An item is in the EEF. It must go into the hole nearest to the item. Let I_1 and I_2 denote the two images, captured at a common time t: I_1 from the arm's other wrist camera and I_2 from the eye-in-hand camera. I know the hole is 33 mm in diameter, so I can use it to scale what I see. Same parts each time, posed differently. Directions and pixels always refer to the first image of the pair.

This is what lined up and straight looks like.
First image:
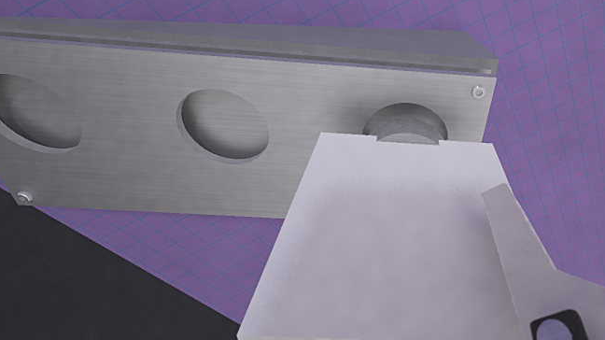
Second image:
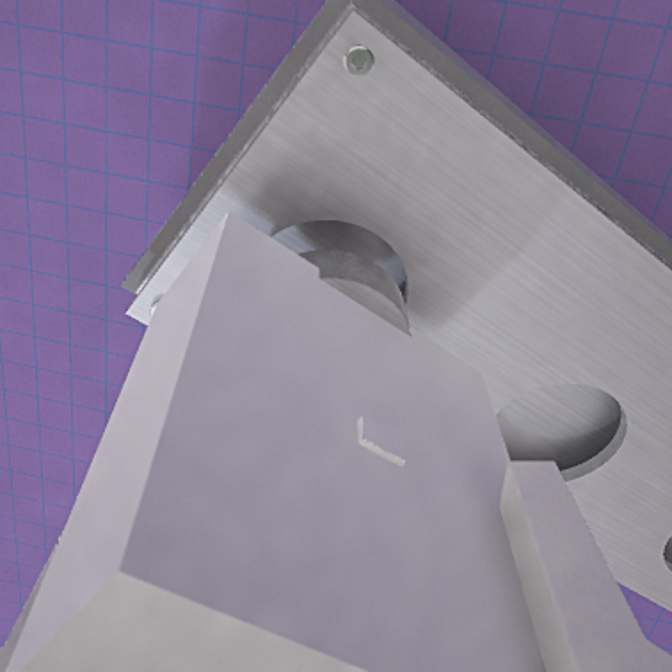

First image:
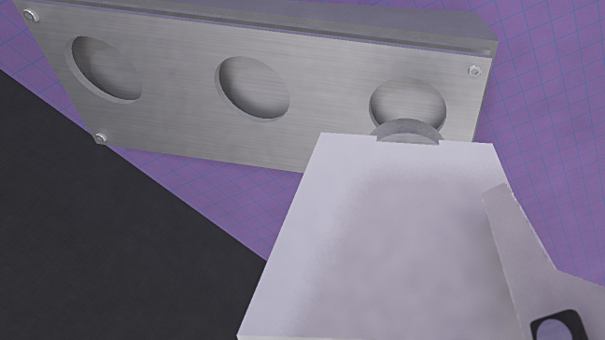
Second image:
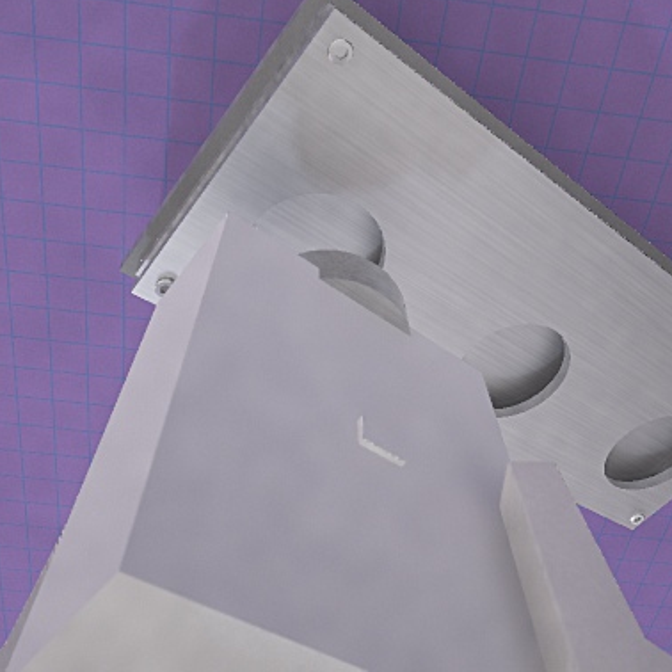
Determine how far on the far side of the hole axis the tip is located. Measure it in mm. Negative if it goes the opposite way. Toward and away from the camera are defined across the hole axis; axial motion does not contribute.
1.3
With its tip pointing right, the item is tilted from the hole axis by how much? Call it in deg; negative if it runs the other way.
-6

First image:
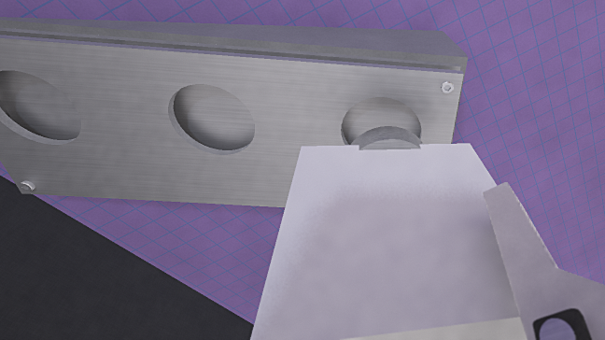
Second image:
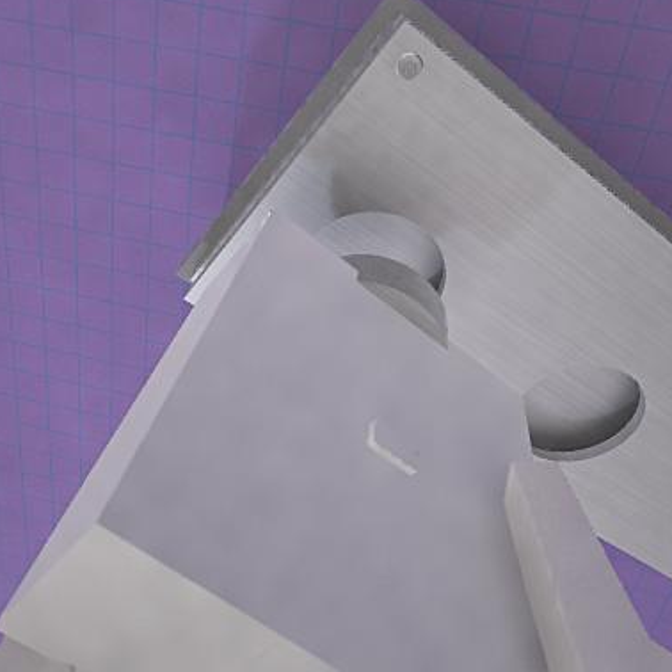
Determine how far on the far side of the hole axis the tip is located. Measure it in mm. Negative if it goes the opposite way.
0.6
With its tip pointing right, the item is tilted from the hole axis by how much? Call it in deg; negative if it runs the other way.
-8
